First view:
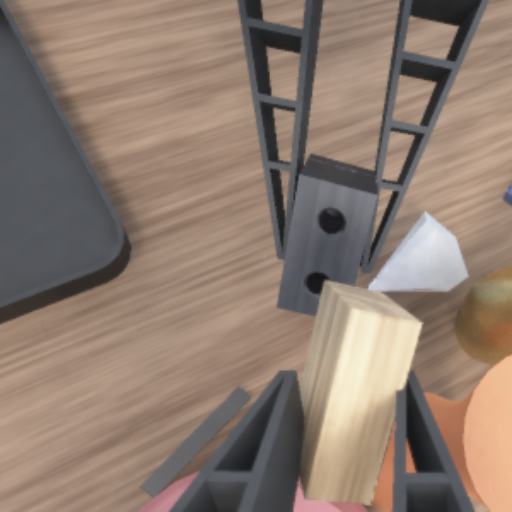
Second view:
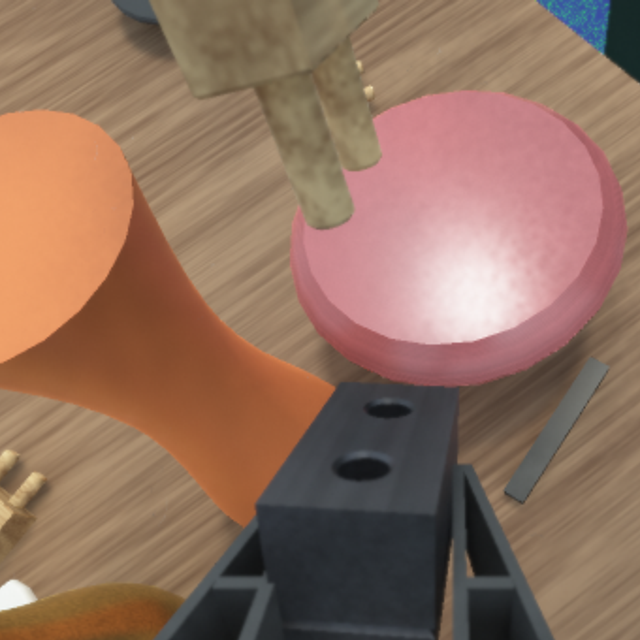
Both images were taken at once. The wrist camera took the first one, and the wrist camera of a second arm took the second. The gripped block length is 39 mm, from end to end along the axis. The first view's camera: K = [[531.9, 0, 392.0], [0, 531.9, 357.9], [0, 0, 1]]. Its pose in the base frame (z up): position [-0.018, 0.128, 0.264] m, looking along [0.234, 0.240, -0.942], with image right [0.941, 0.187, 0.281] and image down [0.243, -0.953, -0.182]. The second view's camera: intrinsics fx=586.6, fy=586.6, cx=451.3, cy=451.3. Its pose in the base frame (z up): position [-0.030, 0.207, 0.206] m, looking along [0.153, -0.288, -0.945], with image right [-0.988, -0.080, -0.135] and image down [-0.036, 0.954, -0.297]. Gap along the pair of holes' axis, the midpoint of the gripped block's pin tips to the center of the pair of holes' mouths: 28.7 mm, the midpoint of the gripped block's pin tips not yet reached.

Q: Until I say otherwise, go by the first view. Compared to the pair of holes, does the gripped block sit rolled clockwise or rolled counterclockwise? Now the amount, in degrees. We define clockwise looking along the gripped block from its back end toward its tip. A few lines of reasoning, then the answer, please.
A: Across its tip, its midline runs from [309, 340] to [333, 344]
Matched to the pair of holes, that would run from [309, 341] to [333, 344]
So it's rolled about 2° clockwise
Answer: clockwise, 2 degrees
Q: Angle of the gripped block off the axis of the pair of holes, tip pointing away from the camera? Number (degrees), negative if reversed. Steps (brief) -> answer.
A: Tip at [321, 342]
30 mm back along its center line: [350, 393]
If it were straight, that would be at [304, 432]
The difference has a component of 40.4 px towards the camera
At about 4.6 px/mm, that's 40.4 / 4.6 = 8.8 mm
Its back end leans asin(8.8 / 30) = 17° that way, so its tip points away from the camera
Answer: 17
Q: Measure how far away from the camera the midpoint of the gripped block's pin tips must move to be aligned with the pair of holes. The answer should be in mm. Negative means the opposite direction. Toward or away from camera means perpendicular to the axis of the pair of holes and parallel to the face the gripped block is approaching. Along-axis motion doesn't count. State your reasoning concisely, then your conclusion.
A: The first view: tip at [321, 342], pair of holes at [324, 254]
The second view: tip at [349, 190], pair of holes at [377, 433]
Let g be the gap along the axis, d the offset away from the first view's camera, and s the offset to the right in the first view
s ≈ 3.9 mm
In the first view it looks 18.6 mm out along the axis: 0.39 g + 0.92 d - 0.03 s = 18.6
In the second view it looks 29.8 mm out along the axis: 0.9 g + 0.42 d + 0.09 s = 29.8
Solving: g = 29.0 mm, d = 8.1 mm
Answer: -8.1
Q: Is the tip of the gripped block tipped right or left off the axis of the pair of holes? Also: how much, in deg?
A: left, 12 degrees
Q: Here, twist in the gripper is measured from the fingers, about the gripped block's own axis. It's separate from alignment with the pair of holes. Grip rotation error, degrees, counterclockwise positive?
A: -16°
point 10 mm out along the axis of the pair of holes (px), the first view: [320, 270]
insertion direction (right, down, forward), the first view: [-0.01, -0.54, 0.84]
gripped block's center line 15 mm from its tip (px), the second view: [301, 46]
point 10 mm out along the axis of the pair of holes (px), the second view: [374, 360]
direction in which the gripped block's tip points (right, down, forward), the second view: [0.21, 0.71, 0.68]
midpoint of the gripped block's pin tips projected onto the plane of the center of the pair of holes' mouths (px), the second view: [361, 407]
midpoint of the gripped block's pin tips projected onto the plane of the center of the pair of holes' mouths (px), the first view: [332, 286]
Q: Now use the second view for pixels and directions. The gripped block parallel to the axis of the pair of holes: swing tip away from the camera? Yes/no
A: no
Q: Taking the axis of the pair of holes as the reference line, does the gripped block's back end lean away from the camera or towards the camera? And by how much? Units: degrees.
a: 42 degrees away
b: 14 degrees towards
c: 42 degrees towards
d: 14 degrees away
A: b
